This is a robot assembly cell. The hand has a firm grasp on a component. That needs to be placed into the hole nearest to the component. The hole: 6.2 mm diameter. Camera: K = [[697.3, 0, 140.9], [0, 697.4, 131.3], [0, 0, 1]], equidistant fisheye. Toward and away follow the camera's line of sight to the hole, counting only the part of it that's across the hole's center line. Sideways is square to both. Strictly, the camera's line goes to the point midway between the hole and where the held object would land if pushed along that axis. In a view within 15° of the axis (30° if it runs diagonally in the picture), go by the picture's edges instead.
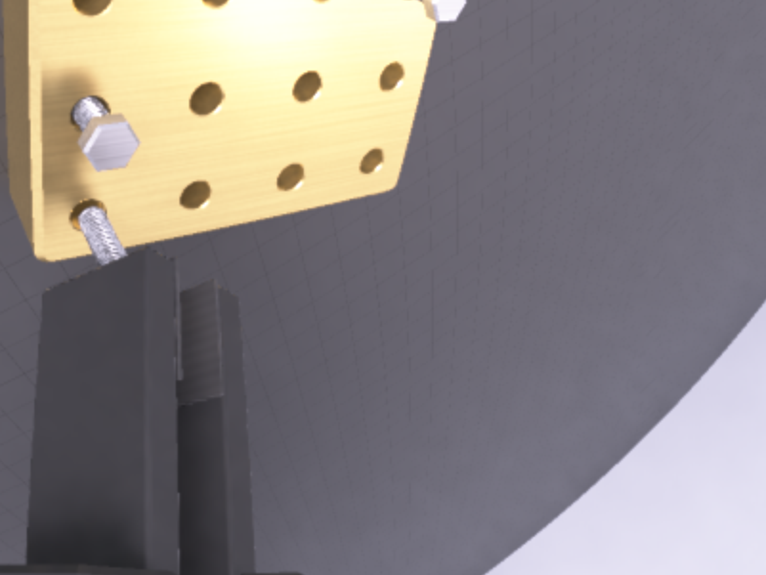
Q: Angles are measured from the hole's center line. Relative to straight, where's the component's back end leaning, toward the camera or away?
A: It's leaning toward the camera.
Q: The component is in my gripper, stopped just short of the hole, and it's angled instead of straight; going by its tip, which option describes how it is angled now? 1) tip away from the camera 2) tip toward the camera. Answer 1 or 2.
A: 1
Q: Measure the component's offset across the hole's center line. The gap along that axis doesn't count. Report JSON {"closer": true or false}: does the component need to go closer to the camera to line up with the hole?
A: {"closer": true}
